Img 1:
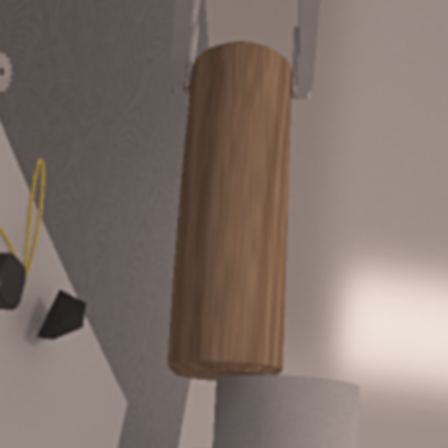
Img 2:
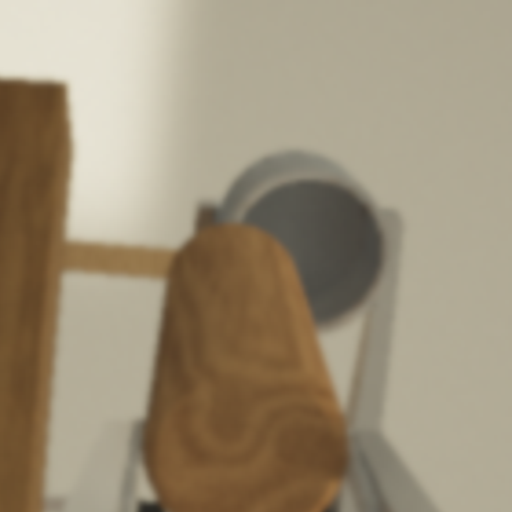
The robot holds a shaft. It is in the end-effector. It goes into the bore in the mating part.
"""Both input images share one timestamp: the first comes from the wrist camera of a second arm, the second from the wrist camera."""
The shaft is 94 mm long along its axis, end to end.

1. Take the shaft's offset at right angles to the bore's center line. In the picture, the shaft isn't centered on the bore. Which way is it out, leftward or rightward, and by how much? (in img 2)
Leftward, 16.7 mm

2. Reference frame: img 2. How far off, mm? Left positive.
16.7 mm

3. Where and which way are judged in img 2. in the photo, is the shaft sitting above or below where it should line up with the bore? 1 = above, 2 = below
2

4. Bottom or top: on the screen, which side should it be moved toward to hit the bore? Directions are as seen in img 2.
top
